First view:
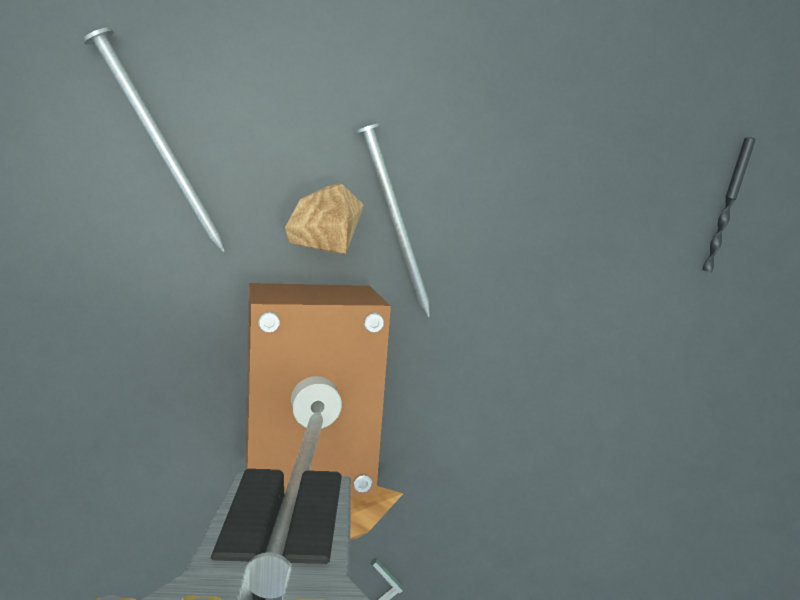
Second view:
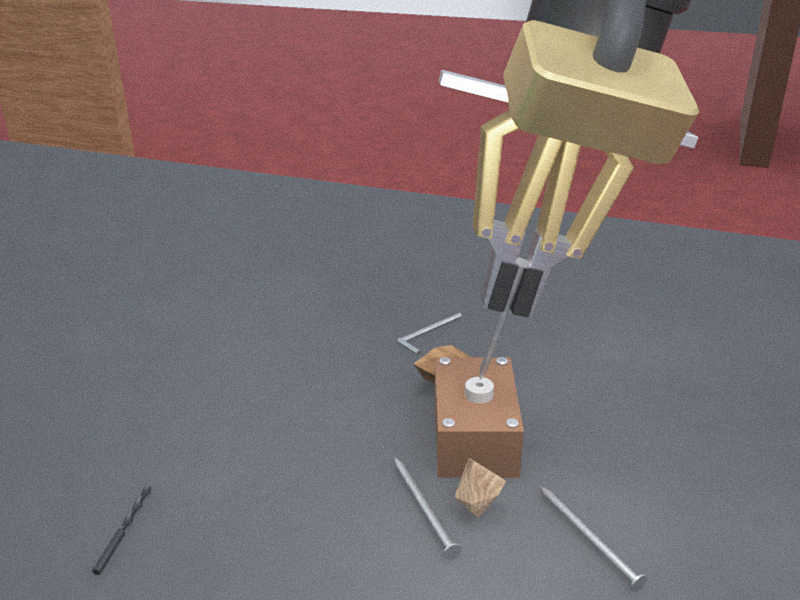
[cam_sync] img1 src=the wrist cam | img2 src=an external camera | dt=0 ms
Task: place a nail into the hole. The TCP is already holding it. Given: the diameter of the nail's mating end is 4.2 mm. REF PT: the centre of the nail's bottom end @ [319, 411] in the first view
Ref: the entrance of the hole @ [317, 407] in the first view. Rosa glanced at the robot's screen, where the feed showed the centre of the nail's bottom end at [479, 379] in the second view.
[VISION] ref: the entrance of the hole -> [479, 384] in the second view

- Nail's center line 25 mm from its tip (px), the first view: [307, 450]
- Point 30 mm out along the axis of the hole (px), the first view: [332, 452]
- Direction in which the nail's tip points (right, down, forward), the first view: [-0.01, -0.23, 0.97]
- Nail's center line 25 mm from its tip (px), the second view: [493, 342]
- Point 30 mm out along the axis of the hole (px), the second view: [481, 338]
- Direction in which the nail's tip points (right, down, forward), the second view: [-0.25, 0.84, 0.48]
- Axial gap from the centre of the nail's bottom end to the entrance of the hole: 3.2 mm
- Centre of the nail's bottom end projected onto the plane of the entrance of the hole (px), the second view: [479, 384]
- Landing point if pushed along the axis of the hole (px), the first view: [317, 407]

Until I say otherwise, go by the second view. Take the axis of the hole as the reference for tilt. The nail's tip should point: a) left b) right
b

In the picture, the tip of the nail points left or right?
left

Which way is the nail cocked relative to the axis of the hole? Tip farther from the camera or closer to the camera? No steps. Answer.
Closer

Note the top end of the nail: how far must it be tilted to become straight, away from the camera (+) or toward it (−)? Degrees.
-2°

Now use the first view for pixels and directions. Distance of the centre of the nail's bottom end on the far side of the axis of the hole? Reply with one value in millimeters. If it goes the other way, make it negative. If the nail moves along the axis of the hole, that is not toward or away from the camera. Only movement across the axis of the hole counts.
0.0

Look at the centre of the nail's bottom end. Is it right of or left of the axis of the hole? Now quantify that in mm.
0.0 mm
